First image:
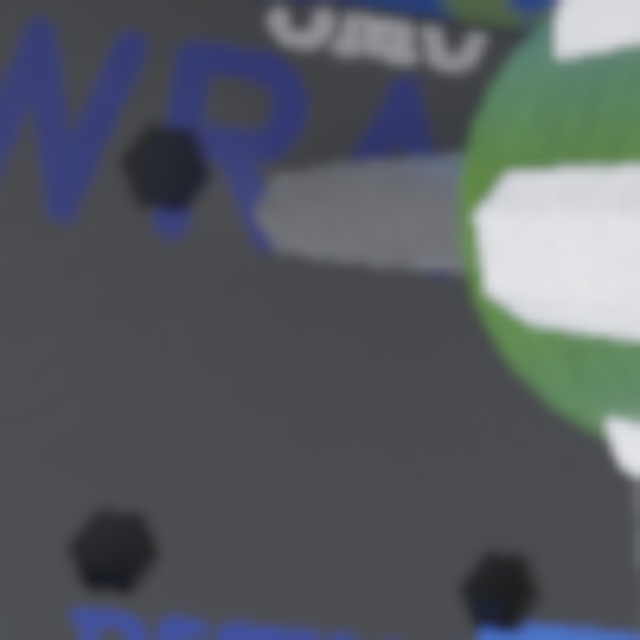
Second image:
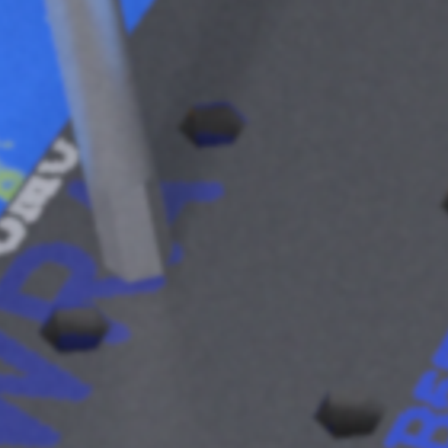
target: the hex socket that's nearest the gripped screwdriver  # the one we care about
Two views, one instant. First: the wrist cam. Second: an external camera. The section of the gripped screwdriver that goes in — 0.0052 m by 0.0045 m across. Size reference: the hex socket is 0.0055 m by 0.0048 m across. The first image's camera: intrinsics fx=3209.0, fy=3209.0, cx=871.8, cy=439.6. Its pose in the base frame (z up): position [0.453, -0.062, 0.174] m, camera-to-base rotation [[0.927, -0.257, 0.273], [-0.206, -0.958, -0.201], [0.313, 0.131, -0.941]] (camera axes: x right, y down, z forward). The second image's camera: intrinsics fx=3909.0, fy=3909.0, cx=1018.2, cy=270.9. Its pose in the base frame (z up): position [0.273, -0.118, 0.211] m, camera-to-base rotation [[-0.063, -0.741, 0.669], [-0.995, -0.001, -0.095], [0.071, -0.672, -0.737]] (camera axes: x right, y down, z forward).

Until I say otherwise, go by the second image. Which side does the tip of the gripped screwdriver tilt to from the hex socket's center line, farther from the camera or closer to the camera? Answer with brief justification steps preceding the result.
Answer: If it were straight, the gripped screwdriver would be seen about 43° from end-on
It's seen about 45° from end-on
Its rear end leans 45 - 43 = 2° farther from the camera, so its tip points closer to the camera
=> Closer
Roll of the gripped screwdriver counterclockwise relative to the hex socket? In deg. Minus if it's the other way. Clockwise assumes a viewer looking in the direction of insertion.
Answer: 8
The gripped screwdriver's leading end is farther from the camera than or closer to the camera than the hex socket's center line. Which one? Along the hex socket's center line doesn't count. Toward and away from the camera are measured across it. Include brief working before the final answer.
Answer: Tip at (140, 261), hex socket at (75, 328)
Gap along the axis ≈ 0.3 mm
Pushed straight in, it lands at (140, 263)
Its miss has a component of 54.6 px farther from the camera
Scale that way ≈ 9.83 px/mm
Offset = 54.6 / 9.83 = 5.6 mm
=> Farther
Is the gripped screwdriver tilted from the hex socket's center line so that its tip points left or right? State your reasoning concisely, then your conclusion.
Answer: Tip at (140, 261)
20 mm back along its center line: (98, 68)
If it were straight, that would be at (113, 73)
The difference has a component of 14.9 px left
At about 14.25 px/mm, that's 14.9 / 14.25 = 1.0 mm
Its rear end leans asin(1.0 / 20) = 3° that way, so its tip points right
=> Right
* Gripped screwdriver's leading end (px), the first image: (297, 212)
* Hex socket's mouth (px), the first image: (167, 167)
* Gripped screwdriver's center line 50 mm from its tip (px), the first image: (480, 212)
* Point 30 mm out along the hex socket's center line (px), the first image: (233, 199)
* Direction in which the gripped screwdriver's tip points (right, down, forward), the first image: [-0.33, -0.07, 0.94]
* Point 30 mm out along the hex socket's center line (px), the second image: (29, 40)
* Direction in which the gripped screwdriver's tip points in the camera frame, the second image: [-0.01, 0.69, 0.72]
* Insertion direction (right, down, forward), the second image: [-0.07, 0.67, 0.74]
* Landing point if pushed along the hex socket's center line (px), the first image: (297, 212)
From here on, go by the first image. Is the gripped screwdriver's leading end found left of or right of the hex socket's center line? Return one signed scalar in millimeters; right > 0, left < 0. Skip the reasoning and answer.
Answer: 7.3
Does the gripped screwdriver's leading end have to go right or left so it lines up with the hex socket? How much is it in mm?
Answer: Left, 7.3 mm
